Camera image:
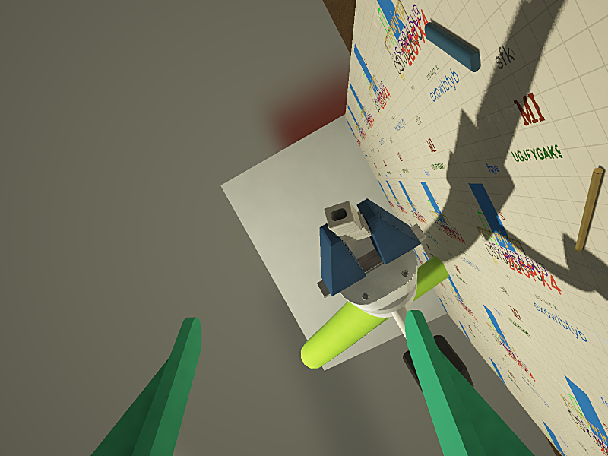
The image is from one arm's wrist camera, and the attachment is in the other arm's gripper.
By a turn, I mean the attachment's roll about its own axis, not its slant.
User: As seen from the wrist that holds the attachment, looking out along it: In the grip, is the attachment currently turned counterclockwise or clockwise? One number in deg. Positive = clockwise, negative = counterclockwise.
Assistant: -16
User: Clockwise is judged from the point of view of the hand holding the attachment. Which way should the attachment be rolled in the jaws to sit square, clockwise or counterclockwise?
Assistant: Clockwise
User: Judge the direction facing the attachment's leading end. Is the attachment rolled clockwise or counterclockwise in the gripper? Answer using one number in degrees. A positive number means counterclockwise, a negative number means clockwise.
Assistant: -16
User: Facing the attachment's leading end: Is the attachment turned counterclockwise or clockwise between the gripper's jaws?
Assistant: Clockwise
